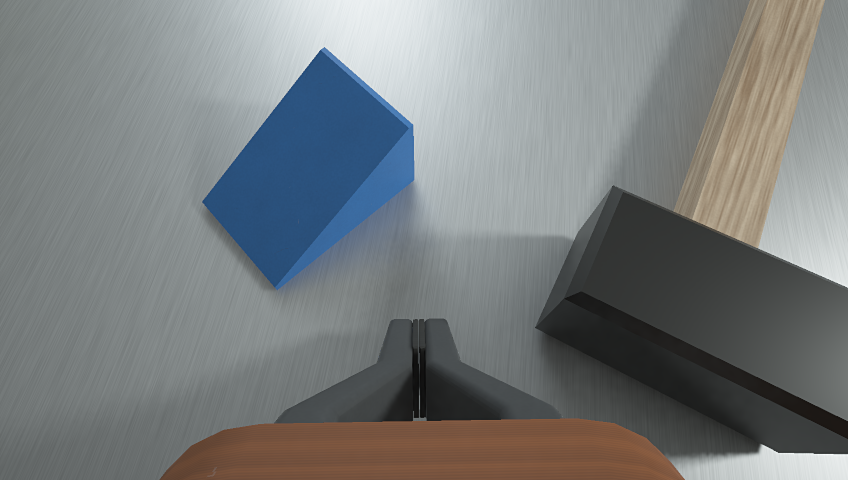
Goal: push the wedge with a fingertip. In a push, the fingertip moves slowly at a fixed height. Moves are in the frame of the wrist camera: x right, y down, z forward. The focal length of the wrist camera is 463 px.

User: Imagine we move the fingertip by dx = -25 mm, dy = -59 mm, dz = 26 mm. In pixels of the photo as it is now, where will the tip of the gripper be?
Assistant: (353, 179)

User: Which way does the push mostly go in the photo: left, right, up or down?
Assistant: up

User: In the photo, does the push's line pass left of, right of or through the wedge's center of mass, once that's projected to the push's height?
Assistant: Right of it

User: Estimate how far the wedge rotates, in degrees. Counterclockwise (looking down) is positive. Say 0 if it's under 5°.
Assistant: 7
